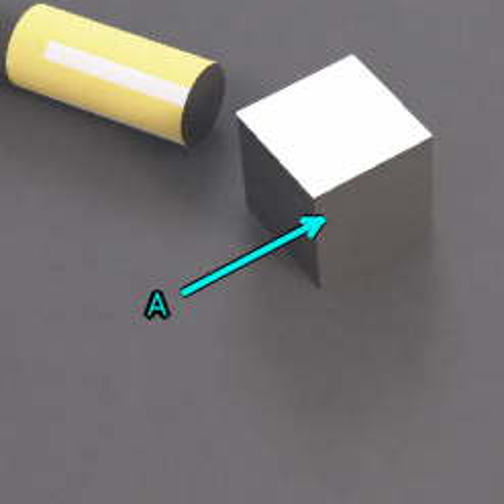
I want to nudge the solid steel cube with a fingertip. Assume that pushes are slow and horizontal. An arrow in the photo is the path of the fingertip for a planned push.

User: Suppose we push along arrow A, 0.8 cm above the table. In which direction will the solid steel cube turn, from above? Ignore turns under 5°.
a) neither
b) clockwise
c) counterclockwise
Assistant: c
